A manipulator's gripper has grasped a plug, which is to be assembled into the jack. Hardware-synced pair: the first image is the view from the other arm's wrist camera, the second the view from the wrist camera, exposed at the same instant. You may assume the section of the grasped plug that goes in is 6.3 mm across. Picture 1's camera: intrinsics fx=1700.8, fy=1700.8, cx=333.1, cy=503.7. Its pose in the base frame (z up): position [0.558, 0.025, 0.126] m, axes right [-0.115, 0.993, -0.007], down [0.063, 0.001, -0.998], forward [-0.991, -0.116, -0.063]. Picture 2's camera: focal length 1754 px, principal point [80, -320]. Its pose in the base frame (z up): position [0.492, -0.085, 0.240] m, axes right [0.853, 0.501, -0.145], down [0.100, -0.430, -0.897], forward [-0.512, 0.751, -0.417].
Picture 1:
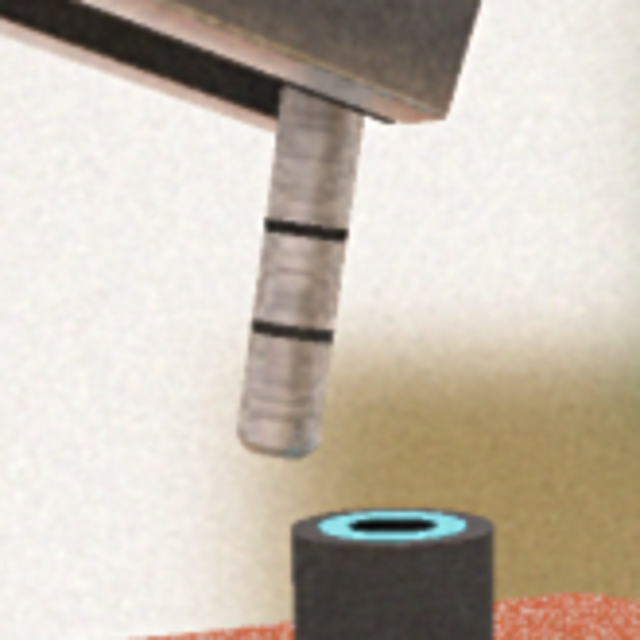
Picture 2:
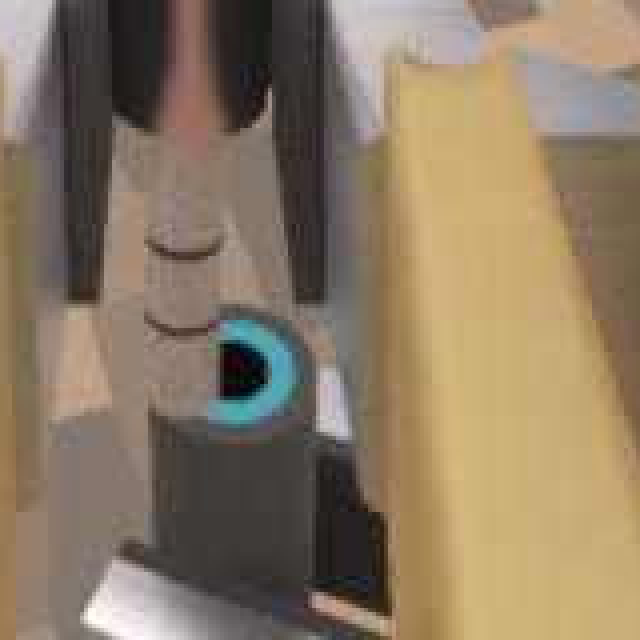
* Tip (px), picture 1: [275, 453]
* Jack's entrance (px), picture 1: [392, 526]
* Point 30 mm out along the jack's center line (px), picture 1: [386, 121]
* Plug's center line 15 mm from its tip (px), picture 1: [302, 257]
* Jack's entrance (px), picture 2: [232, 370]
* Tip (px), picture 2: [180, 399]
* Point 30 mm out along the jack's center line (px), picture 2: [229, 117]
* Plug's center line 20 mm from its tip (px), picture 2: [184, 200]
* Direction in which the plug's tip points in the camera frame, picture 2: [0.00, 0.94, 0.33]
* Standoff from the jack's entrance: 0.55 cm
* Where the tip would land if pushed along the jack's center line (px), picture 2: [181, 443]
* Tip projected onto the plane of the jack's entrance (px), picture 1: [277, 524]

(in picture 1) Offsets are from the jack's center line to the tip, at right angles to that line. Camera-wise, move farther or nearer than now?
Nearer

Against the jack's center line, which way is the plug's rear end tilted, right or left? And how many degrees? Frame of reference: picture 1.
9° right

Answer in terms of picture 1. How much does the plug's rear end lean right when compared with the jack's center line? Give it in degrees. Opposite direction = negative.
9

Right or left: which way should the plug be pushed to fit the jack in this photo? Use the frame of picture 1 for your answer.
It should be pushed to the right.

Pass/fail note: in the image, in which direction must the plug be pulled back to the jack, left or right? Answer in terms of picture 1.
Right

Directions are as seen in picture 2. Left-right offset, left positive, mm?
4.6 mm

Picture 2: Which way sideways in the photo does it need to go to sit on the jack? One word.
right
